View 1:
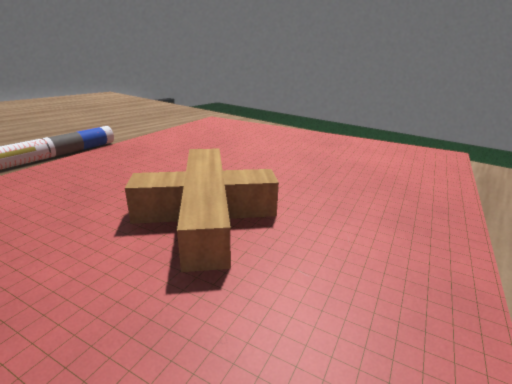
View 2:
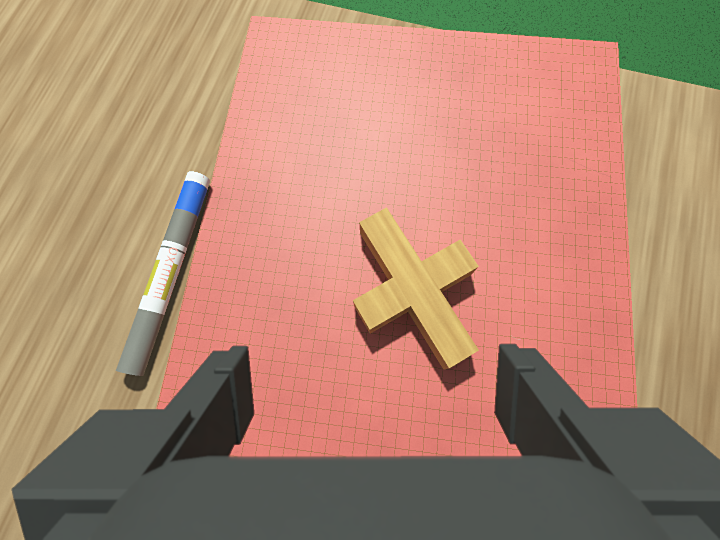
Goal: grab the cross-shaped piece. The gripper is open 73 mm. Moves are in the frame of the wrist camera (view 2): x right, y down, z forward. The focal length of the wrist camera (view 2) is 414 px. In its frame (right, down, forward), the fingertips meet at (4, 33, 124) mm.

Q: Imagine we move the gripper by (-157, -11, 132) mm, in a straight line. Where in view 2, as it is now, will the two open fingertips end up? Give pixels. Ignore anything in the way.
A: (53, 305) and (169, 304)

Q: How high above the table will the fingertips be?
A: 26 mm

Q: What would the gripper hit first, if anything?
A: Nothing

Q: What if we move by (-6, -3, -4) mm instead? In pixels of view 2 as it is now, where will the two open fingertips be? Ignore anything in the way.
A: (226, 373) and (477, 372)
